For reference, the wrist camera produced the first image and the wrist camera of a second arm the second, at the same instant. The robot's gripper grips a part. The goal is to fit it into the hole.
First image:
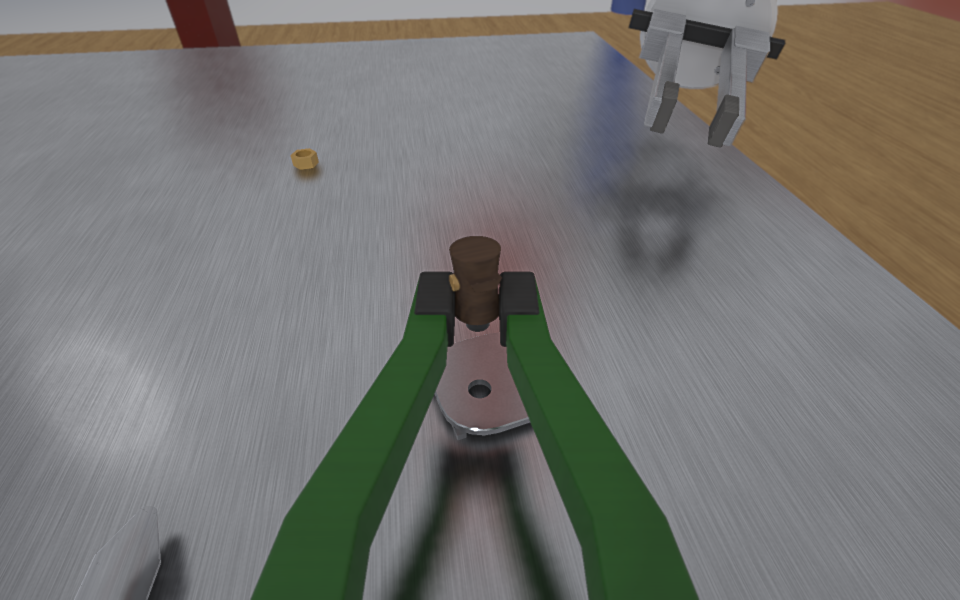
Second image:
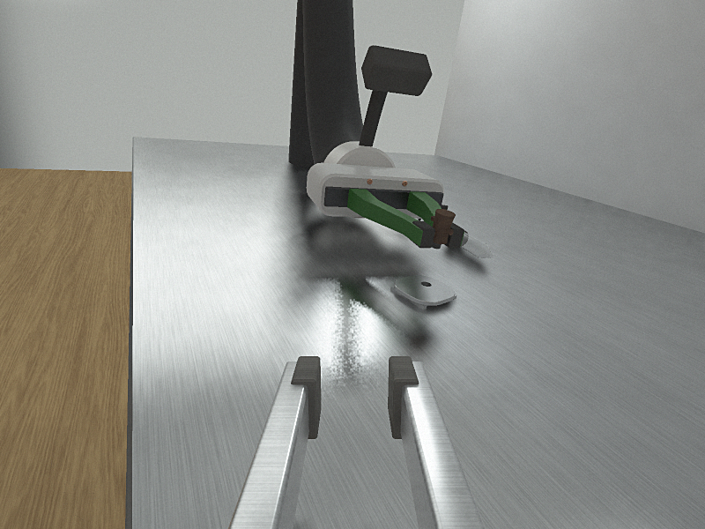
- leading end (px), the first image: [477, 324]
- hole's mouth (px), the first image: [479, 388]
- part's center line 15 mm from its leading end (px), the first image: [476, 282]
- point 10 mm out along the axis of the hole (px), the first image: [479, 369]
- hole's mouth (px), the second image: [426, 284]
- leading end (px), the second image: [435, 246]
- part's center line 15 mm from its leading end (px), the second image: [441, 227]
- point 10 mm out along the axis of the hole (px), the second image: [428, 271]
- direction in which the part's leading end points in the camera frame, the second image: [-0.17, 0.87, 0.47]
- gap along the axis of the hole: 29.3 mm
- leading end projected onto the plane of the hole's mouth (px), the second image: [427, 284]
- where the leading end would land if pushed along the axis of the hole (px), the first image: [478, 387]
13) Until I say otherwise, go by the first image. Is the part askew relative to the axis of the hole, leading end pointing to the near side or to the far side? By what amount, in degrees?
5° to the near side
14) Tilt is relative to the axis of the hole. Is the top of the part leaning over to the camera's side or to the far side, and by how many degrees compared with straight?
To the far side, 5 degrees.
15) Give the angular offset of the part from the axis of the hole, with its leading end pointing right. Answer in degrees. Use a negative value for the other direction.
1
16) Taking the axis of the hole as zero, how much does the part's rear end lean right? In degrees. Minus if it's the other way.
-1
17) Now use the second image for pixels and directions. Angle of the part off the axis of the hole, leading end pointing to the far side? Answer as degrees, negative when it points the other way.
4
